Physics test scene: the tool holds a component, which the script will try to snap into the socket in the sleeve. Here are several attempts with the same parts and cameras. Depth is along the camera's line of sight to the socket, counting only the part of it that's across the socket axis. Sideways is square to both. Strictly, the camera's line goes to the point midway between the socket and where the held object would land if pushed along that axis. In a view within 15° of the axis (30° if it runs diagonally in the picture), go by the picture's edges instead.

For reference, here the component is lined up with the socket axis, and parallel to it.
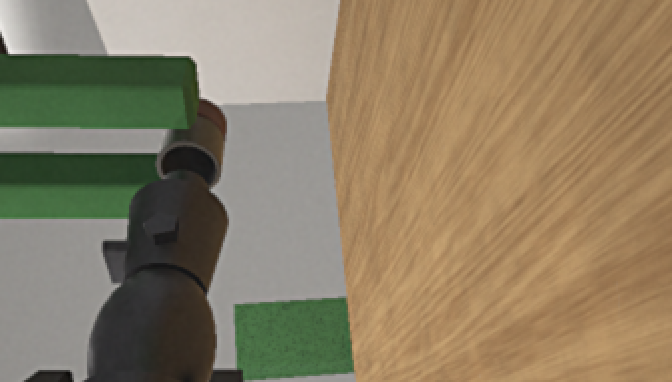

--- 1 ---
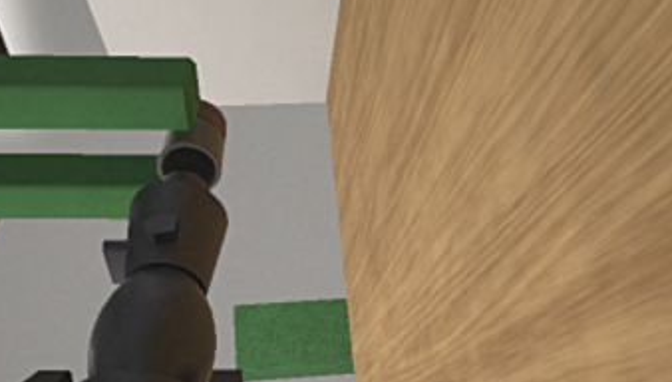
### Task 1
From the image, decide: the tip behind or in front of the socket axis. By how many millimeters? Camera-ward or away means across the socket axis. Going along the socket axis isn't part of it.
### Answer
0 mm

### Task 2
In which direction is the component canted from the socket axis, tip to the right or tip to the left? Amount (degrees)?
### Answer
0 deg

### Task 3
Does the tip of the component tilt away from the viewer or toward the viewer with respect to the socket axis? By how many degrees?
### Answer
0 deg

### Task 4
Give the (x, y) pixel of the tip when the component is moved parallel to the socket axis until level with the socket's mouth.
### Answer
(189, 168)

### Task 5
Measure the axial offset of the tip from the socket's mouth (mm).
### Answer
9

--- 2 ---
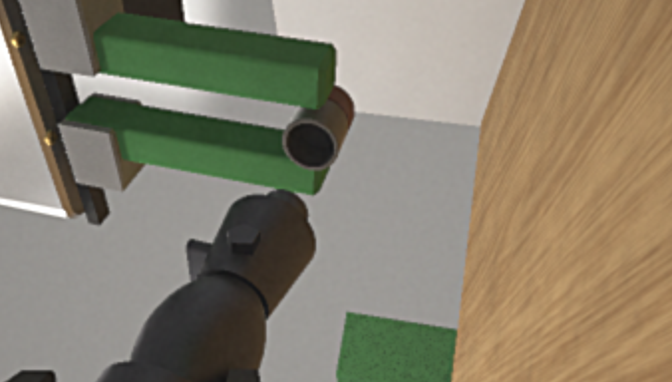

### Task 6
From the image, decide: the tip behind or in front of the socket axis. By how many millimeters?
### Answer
1 mm behind

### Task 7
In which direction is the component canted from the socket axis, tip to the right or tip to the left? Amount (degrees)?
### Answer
3 deg right

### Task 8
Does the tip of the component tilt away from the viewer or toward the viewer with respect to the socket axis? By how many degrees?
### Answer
1 deg away

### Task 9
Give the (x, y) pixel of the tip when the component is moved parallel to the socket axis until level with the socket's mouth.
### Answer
(314, 150)

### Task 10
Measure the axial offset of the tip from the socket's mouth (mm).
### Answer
29

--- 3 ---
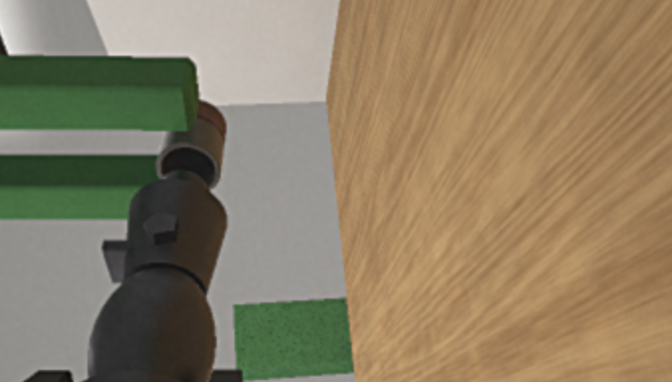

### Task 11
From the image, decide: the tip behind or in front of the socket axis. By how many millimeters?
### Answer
0 mm

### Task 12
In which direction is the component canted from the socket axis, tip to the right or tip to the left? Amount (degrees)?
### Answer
0 deg

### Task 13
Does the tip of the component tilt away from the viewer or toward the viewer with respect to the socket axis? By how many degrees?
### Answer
0 deg

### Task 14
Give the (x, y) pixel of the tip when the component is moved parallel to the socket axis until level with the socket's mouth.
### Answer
(188, 170)

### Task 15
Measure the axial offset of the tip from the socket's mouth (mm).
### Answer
8

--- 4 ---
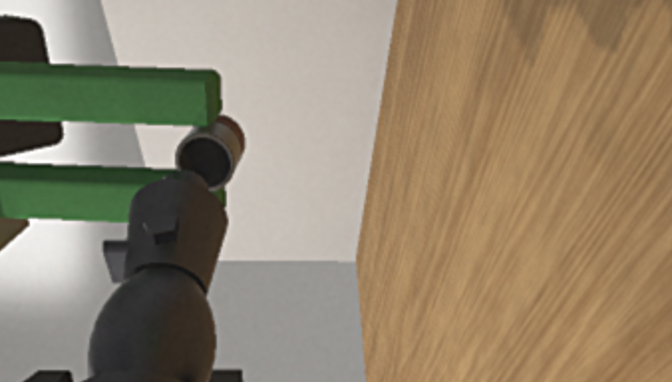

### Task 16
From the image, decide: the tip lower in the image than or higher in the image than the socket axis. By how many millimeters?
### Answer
2 mm lower

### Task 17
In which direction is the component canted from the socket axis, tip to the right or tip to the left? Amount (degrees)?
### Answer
4 deg left

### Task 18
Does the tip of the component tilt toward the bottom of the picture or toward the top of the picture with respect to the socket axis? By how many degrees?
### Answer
17 deg up

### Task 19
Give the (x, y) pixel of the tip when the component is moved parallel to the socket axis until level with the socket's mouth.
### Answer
(198, 168)

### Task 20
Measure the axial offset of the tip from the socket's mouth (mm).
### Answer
17

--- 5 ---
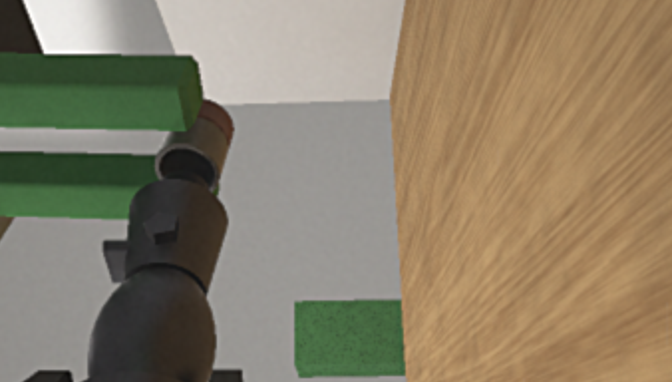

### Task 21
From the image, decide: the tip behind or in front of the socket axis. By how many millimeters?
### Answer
2 mm behind

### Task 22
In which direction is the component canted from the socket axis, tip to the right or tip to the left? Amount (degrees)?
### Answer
5 deg left

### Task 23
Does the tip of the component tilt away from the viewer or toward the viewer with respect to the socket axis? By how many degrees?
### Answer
3 deg away

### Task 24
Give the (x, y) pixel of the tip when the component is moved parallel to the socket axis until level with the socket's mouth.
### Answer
(188, 178)

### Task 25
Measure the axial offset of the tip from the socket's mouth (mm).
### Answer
5
